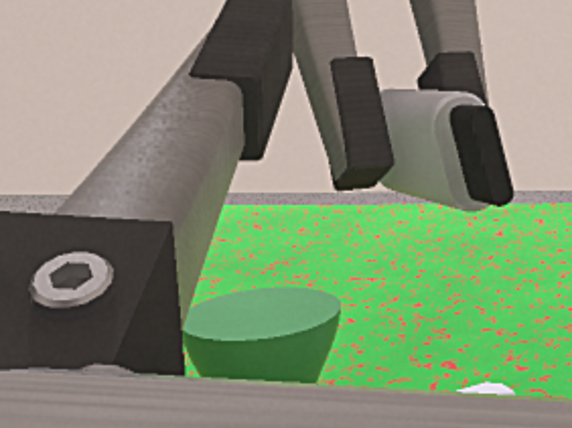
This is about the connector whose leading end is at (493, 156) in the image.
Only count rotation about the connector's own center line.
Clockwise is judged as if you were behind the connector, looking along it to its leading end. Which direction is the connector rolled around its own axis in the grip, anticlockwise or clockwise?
Clockwise
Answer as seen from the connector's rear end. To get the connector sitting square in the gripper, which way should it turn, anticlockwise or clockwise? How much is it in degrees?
13° anticlockwise
